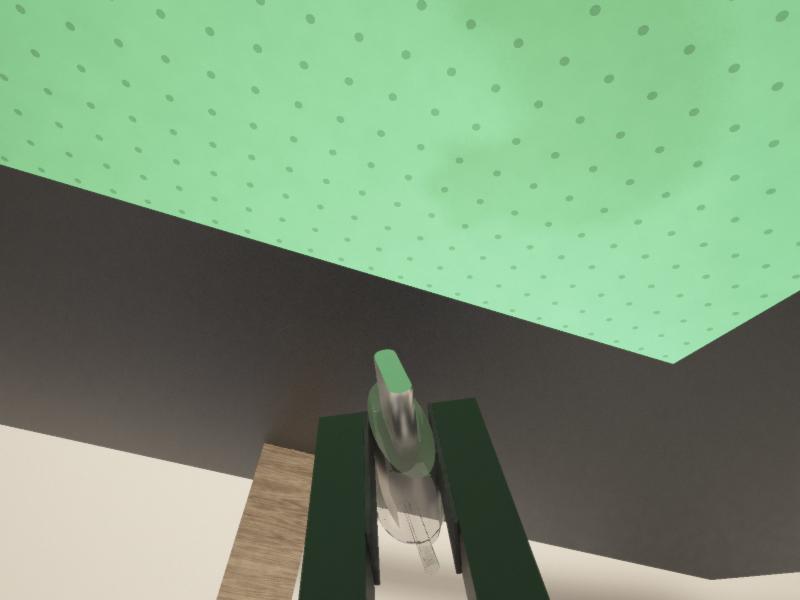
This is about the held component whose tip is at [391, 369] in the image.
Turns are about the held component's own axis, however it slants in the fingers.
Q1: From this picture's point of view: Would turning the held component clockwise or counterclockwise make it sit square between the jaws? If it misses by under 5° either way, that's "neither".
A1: clockwise
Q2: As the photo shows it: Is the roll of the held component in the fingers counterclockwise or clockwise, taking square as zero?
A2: counterclockwise
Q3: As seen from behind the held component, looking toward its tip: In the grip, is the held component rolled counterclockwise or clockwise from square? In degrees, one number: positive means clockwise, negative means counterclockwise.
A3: 11
